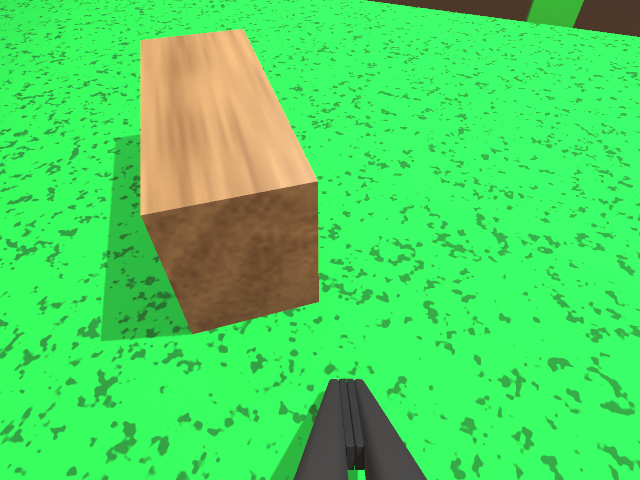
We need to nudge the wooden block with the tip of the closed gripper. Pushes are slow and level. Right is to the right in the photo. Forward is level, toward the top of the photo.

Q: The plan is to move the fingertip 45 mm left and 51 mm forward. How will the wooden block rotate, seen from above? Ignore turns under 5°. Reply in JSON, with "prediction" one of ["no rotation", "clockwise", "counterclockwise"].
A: {"prediction": "clockwise"}

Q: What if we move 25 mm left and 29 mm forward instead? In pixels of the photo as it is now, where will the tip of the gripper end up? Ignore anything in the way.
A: (278, 314)

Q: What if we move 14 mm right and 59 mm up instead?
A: (418, 276)

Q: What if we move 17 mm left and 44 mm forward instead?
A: (298, 283)

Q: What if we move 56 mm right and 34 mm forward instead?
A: (483, 303)

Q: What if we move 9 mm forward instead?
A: (344, 363)

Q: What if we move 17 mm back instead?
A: (348, 443)
